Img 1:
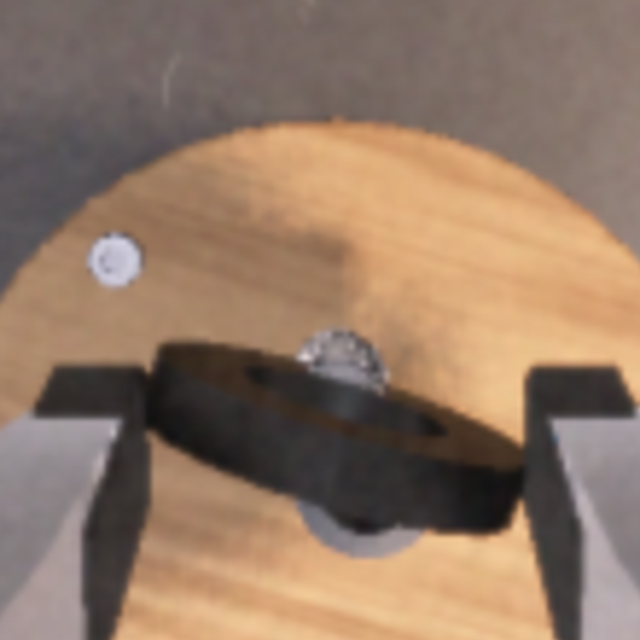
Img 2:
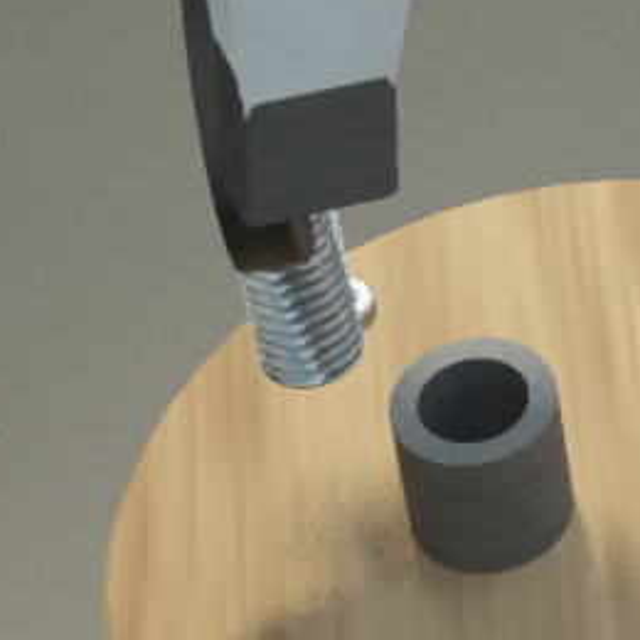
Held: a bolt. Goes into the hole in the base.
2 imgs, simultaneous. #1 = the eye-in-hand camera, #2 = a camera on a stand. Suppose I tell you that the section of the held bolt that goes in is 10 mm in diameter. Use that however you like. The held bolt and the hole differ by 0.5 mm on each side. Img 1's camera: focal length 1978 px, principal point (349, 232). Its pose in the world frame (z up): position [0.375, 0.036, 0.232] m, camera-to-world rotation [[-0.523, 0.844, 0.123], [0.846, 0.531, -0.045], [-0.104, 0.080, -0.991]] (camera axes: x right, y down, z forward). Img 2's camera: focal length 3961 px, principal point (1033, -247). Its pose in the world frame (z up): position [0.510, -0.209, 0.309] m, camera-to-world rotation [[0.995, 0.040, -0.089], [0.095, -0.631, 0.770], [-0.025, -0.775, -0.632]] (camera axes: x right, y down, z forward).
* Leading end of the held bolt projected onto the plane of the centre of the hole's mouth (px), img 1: (353, 355)
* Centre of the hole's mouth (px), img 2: (473, 400)
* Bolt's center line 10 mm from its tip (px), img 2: (294, 274)
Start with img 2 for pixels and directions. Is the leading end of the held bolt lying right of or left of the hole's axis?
Left
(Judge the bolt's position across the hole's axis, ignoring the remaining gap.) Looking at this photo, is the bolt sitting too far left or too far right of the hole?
It's sitting too far left.
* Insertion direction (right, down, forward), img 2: [0.03, 0.77, 0.63]
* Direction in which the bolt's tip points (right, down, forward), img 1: [0.00, -0.08, 1.00]
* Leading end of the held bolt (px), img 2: (313, 355)
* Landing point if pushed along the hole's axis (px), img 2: (336, 463)
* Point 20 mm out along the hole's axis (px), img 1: (347, 528)
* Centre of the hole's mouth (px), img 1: (366, 486)
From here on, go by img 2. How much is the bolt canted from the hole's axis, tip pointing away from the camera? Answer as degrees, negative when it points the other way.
-6
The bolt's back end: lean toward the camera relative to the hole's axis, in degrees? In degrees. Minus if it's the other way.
-6
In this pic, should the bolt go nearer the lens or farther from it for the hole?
Farther
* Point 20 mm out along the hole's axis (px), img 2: (448, 257)
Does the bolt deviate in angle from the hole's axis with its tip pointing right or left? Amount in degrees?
Right, 1°
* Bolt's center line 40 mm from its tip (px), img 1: (335, 450)
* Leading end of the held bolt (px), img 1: (338, 377)
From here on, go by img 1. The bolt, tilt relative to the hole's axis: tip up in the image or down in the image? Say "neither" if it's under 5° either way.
neither
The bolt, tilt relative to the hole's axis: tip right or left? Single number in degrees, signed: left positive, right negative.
6
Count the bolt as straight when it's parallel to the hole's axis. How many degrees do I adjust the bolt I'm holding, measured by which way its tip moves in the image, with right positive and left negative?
6°
